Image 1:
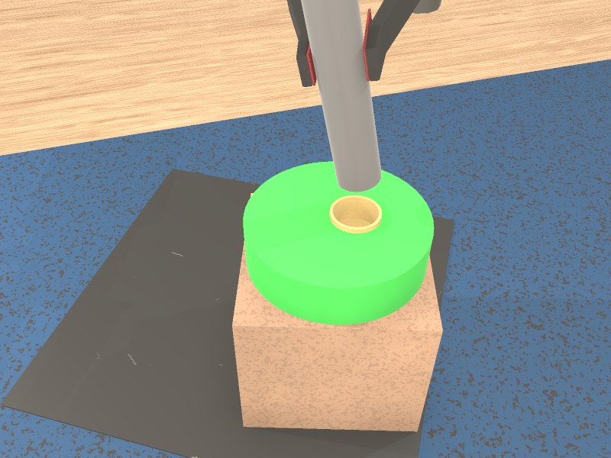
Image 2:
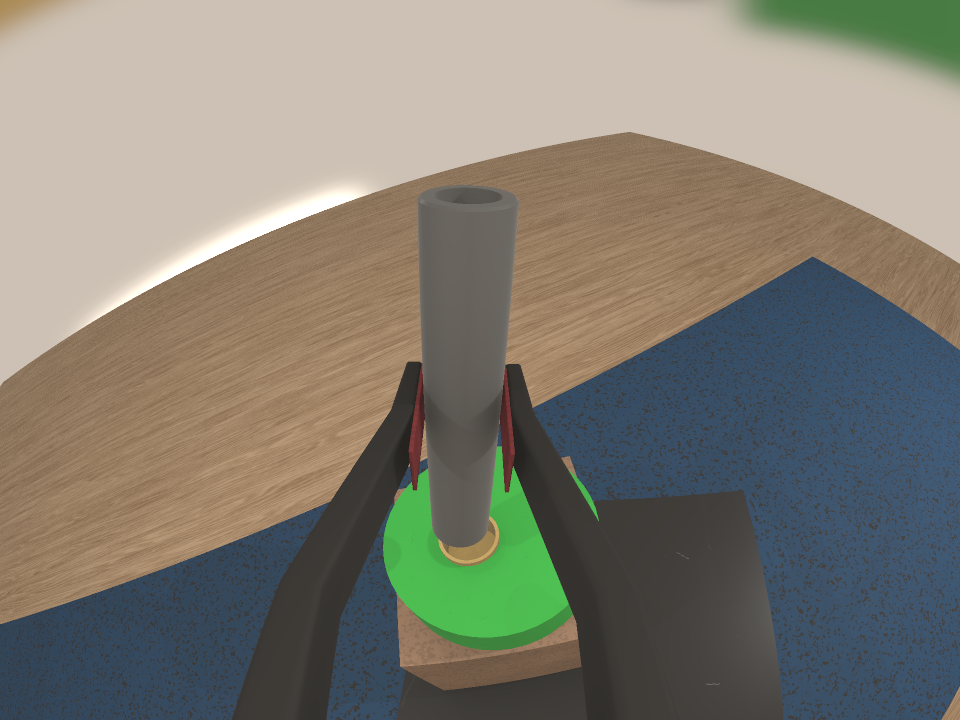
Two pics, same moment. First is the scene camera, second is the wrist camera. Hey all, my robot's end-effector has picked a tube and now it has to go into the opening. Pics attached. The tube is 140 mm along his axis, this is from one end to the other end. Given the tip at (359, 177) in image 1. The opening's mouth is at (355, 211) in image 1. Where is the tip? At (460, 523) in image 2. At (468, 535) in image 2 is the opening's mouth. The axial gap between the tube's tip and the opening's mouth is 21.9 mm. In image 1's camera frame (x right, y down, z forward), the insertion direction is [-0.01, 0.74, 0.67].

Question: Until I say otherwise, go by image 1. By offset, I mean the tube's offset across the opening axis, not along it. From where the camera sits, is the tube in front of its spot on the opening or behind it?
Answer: behind
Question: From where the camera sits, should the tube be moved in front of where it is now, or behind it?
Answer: in front
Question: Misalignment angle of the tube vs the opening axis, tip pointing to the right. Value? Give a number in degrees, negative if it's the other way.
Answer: 11
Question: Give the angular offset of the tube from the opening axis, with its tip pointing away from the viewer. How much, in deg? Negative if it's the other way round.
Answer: 4
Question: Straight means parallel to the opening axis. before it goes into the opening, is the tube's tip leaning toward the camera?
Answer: no
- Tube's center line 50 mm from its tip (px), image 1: (346, 102)
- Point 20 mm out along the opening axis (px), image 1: (358, 184)
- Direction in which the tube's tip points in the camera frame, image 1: [0.19, 0.70, 0.69]
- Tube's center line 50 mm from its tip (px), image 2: (461, 449)
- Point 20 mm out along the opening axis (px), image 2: (461, 516)
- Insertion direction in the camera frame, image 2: [0.15, 0.75, 0.64]
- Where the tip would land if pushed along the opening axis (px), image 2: (468, 544)
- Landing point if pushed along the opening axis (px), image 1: (356, 206)
